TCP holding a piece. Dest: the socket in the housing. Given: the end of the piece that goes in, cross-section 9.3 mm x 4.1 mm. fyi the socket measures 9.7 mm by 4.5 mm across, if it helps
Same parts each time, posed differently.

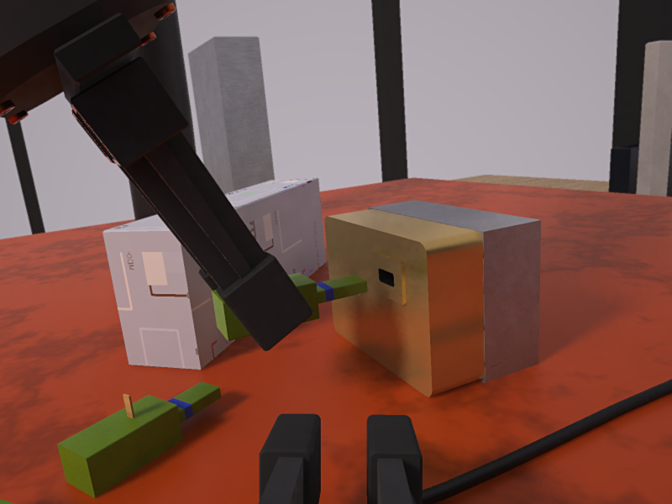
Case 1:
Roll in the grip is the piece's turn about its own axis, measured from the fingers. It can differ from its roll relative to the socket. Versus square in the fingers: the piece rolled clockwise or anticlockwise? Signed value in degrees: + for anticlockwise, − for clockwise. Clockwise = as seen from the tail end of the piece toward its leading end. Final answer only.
0.0

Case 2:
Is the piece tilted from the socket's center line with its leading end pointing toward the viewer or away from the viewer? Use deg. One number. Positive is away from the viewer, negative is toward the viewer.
0.0

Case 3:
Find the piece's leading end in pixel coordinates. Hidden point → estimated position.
(360,283)

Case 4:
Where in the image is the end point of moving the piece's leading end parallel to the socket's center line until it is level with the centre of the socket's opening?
(386,277)

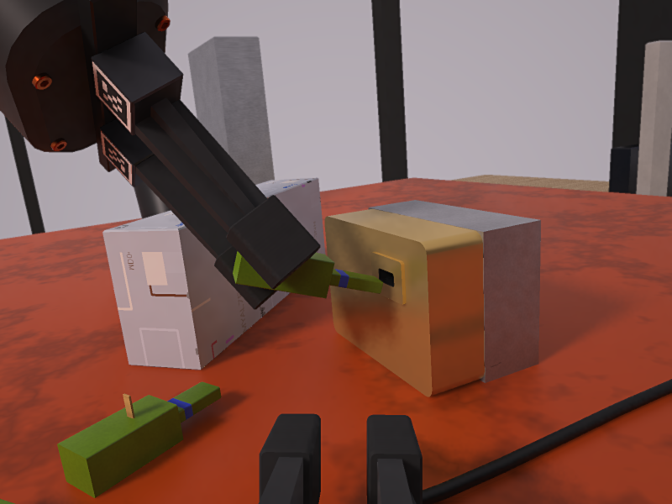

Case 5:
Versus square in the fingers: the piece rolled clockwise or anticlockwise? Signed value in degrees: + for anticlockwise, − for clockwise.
-30.5

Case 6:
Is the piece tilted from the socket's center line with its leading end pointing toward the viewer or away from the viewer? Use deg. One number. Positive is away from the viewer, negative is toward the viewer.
-4.2

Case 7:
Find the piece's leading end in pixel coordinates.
(377,285)

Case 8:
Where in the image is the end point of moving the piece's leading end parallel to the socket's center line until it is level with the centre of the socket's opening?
(386,283)

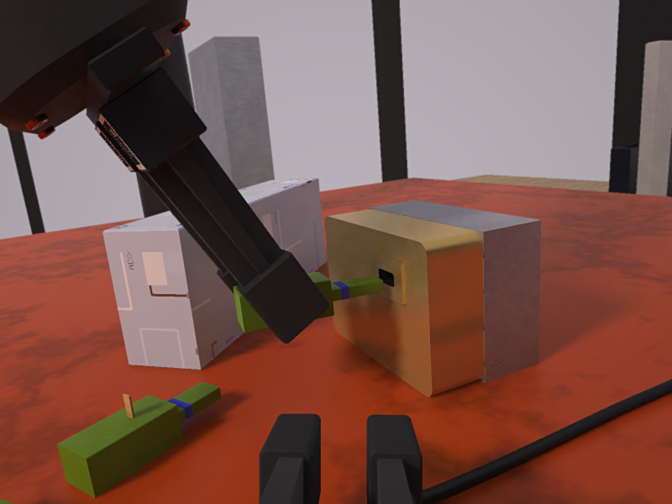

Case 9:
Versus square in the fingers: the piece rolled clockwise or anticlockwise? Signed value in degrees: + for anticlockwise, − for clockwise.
0.0

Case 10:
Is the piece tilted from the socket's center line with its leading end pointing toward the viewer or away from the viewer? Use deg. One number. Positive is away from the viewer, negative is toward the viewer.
-6.5

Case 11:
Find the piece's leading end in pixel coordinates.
(378,283)

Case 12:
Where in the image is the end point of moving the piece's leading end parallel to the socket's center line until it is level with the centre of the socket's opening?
(385,281)

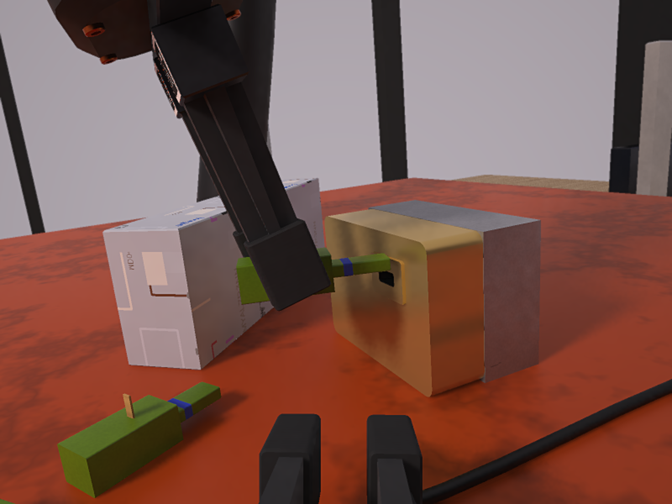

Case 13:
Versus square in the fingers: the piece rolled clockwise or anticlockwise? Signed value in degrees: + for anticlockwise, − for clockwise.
-0.8

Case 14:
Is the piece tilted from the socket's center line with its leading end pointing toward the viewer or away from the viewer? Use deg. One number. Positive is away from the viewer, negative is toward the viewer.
-17.1

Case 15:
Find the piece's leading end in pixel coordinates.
(387,261)

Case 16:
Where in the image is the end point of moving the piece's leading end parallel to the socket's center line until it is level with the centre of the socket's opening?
(394,260)
